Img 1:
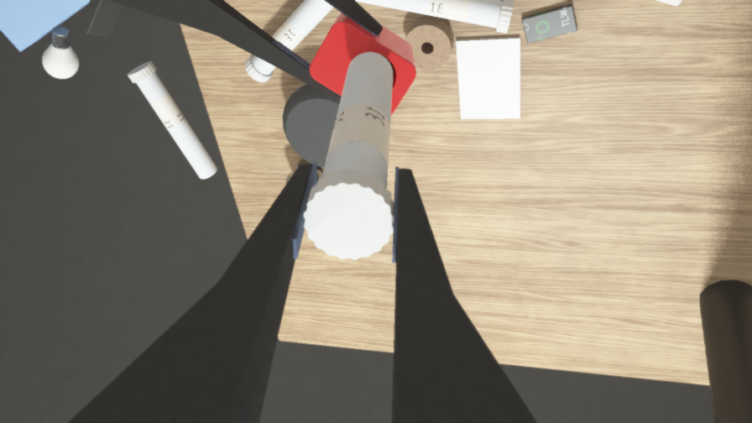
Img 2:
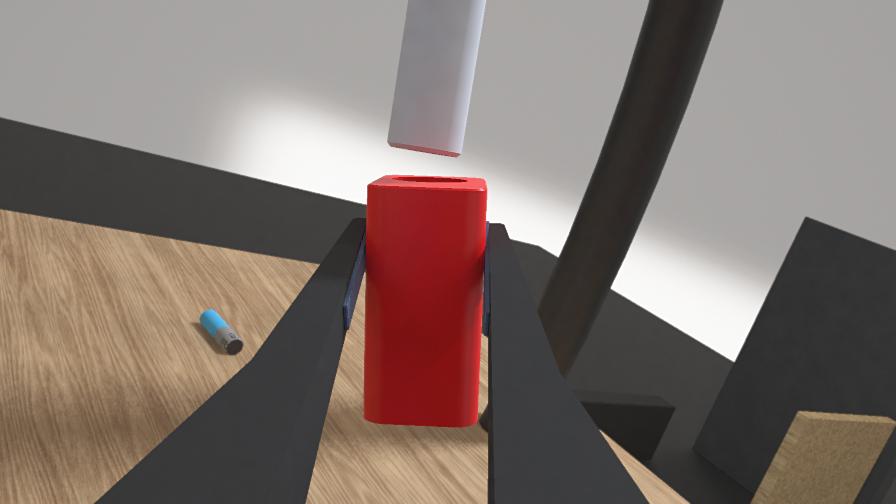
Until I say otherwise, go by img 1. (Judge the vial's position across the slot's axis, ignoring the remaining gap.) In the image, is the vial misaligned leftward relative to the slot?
Yes
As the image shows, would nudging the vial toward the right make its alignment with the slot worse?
No
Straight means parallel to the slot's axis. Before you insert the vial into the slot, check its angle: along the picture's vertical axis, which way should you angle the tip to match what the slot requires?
Down
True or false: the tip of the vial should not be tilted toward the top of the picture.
True
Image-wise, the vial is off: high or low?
High
